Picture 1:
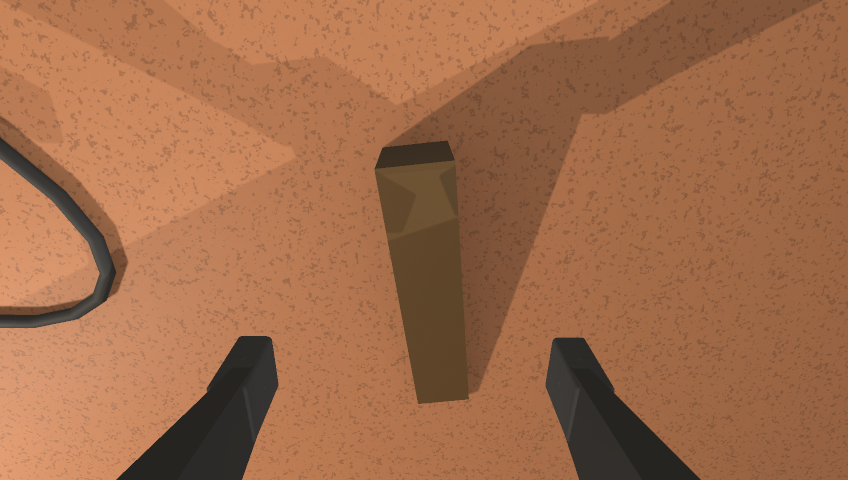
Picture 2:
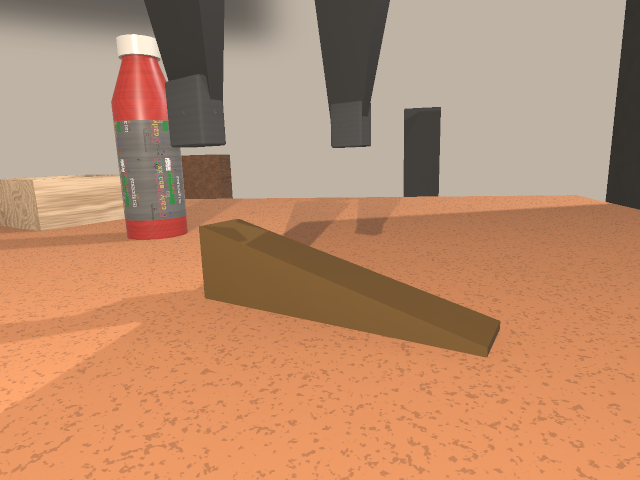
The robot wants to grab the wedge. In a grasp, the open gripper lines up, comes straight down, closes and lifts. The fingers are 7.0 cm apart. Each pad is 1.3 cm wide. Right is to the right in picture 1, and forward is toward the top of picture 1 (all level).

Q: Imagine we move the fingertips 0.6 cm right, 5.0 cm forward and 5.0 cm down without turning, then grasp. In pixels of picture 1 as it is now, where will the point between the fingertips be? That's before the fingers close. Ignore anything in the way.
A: (431, 133)

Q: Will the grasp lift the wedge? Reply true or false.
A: true
